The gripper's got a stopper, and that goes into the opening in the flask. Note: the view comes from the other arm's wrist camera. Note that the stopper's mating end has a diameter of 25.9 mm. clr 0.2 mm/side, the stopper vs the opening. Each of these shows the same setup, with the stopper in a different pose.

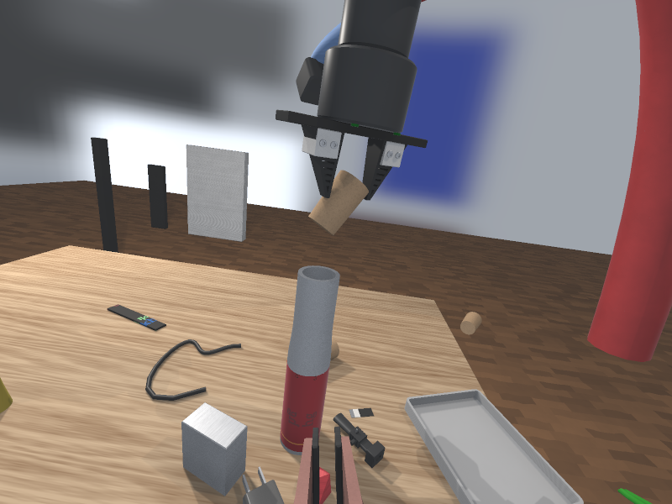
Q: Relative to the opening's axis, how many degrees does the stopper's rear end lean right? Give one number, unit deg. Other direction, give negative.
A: 30

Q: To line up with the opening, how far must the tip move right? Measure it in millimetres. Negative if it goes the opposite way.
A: 3.0

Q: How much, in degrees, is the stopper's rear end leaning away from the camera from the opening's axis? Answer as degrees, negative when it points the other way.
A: 16

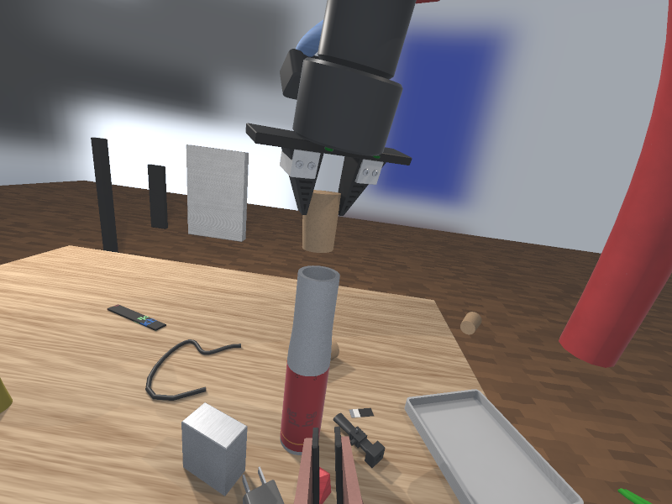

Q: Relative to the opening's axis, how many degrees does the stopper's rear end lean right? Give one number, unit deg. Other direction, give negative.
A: -2

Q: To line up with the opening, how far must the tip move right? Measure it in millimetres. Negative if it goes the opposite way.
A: 3.3

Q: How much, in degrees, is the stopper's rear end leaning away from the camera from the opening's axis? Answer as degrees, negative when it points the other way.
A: 1

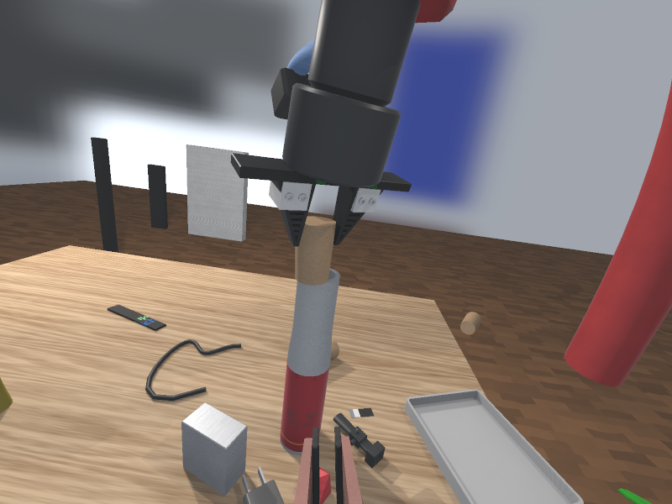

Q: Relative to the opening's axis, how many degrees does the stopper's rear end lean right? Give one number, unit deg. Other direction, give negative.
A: -2

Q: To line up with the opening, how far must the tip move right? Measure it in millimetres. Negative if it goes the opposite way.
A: 5.0

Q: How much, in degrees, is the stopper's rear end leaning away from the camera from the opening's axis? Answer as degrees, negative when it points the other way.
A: -2
